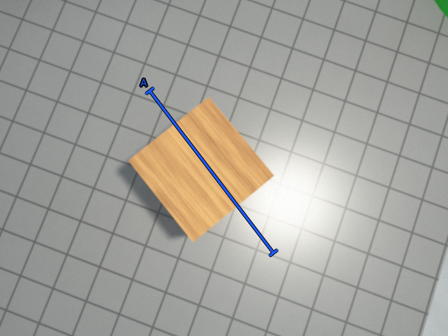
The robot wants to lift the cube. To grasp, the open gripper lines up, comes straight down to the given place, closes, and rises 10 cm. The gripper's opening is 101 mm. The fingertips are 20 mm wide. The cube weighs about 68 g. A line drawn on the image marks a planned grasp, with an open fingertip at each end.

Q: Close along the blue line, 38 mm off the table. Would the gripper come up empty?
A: No
